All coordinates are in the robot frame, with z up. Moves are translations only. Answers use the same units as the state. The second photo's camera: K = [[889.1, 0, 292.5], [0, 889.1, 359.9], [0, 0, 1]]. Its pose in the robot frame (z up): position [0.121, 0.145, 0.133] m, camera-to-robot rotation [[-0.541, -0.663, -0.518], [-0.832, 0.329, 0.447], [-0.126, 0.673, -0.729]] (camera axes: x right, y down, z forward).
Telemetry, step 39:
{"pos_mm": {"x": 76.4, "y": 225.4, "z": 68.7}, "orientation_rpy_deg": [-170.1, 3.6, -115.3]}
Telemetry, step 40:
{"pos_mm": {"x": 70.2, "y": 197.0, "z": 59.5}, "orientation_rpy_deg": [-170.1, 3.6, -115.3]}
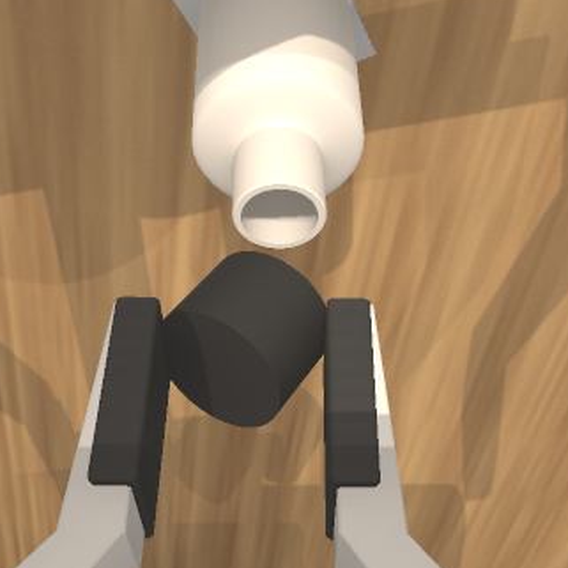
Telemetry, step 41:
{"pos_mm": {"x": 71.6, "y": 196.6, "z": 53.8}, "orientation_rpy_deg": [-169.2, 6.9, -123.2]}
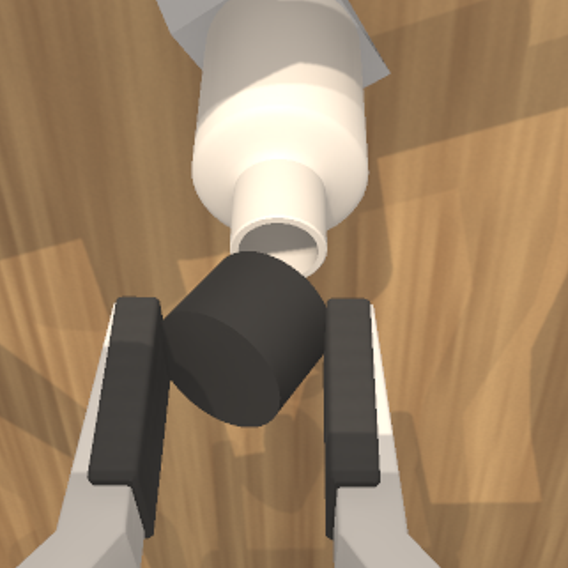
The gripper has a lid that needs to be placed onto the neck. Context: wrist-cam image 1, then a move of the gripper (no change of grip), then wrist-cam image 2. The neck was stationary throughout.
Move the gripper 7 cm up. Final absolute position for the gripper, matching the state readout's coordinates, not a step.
{"x": 71.6, "y": 196.6, "z": 123.8}
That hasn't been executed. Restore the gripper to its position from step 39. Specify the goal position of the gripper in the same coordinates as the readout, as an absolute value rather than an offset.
{"x": 76.4, "y": 225.4, "z": 68.7}
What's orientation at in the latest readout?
[-169.2, 6.9, -123.2]
